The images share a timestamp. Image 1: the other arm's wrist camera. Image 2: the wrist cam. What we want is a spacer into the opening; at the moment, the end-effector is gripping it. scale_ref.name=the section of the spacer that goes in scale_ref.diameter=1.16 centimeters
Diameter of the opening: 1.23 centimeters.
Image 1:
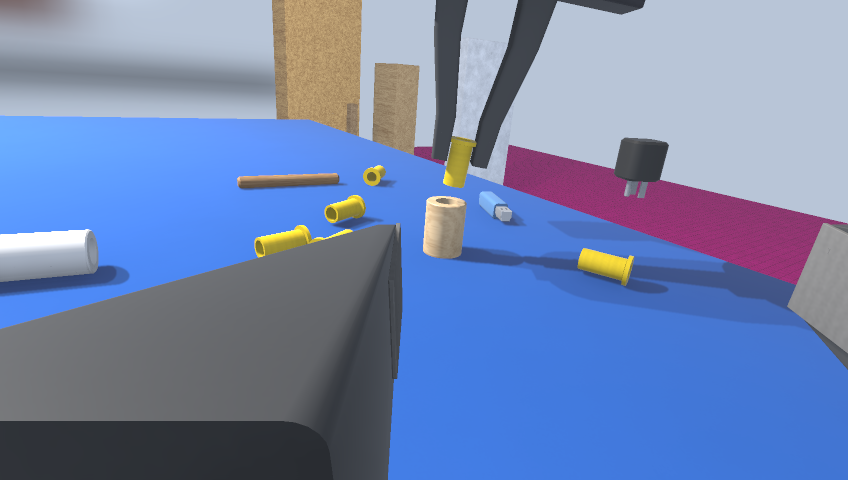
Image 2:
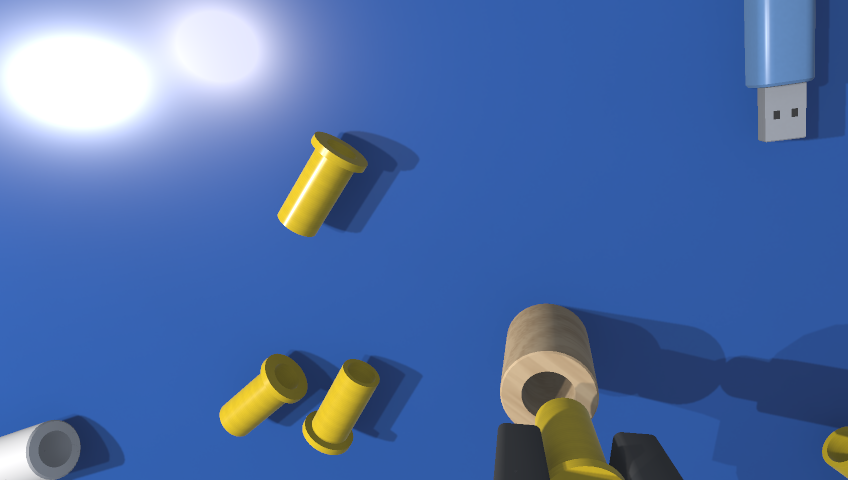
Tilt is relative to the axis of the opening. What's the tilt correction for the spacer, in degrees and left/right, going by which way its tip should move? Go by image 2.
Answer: 6° right
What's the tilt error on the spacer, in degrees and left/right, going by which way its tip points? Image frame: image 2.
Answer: 6° left
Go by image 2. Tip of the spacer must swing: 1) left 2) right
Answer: 2
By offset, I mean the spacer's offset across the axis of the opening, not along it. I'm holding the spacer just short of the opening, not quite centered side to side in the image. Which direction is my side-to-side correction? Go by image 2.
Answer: Leftward.
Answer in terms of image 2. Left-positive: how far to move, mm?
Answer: 2.7 mm
